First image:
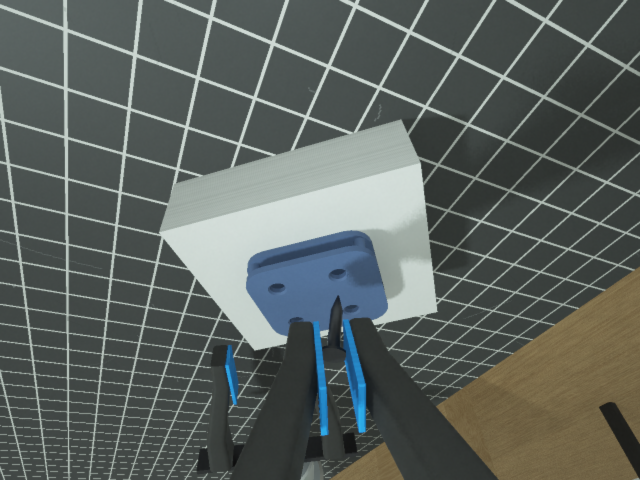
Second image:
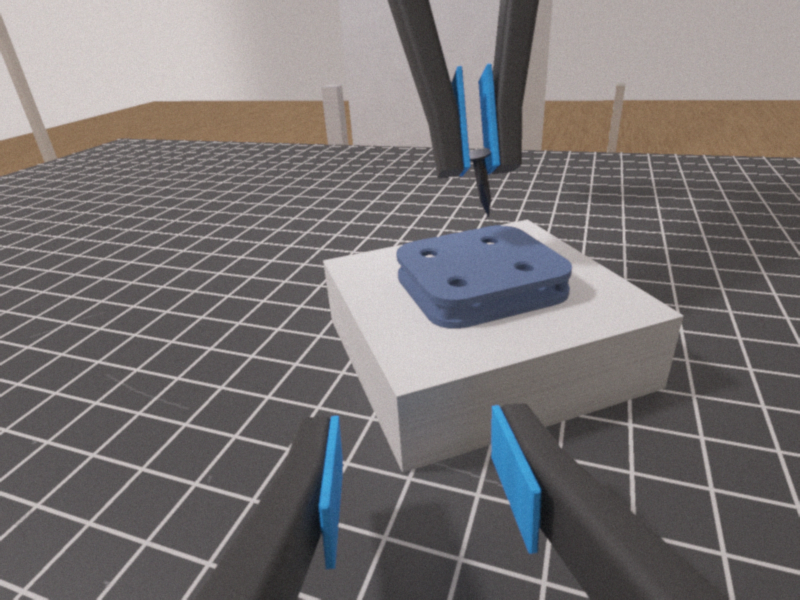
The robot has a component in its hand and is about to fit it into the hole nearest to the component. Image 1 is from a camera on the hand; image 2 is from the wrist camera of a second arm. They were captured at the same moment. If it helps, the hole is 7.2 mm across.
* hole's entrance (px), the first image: [338, 275]
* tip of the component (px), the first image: [338, 295]
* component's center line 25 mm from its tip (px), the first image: [333, 347]
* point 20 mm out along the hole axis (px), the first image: [343, 312]
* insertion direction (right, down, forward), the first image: [-0.07, -0.70, 0.71]
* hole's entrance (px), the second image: [490, 239]
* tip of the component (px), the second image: [488, 216]
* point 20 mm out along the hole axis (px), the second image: [491, 196]
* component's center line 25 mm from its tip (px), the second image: [479, 160]
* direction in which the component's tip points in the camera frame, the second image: [0.24, 0.83, 0.50]
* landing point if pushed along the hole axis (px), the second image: [487, 240]
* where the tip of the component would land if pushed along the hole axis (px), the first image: [335, 276]

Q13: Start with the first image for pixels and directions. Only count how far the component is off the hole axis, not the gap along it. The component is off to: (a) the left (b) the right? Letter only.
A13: a

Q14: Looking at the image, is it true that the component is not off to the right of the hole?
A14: Yes

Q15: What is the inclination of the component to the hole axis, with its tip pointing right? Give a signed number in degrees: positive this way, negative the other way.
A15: +10
